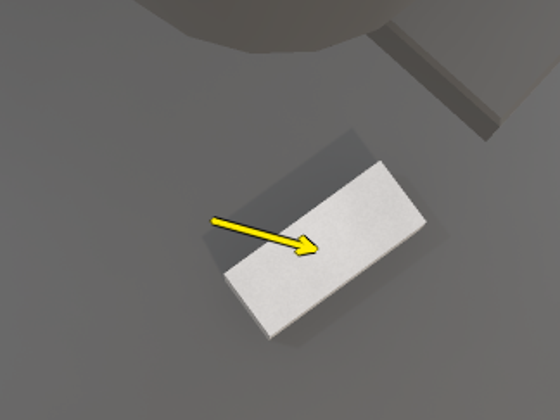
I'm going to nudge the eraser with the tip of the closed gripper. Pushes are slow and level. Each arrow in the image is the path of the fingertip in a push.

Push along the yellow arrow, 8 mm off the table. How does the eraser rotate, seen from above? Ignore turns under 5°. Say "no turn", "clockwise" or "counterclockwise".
counterclockwise
